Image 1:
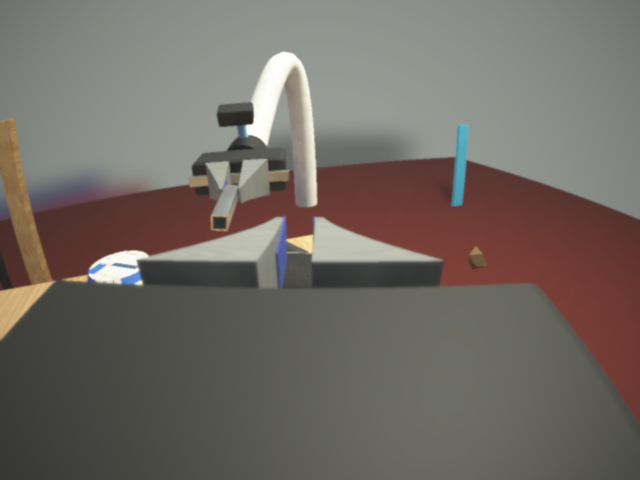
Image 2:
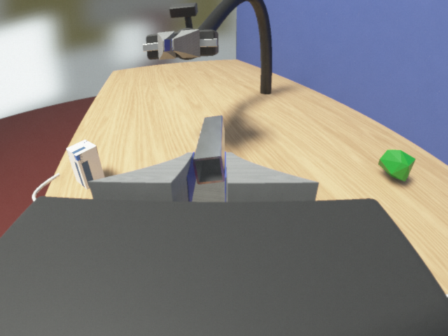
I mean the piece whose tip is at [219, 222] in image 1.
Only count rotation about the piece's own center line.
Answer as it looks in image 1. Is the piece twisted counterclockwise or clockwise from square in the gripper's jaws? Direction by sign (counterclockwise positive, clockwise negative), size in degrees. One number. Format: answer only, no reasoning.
-7.3
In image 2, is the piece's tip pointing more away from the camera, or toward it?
Away
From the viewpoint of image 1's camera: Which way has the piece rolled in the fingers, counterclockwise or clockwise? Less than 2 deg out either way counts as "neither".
Clockwise
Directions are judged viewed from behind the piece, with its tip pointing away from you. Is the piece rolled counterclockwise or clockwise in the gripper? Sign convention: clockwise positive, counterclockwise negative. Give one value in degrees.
-7.3
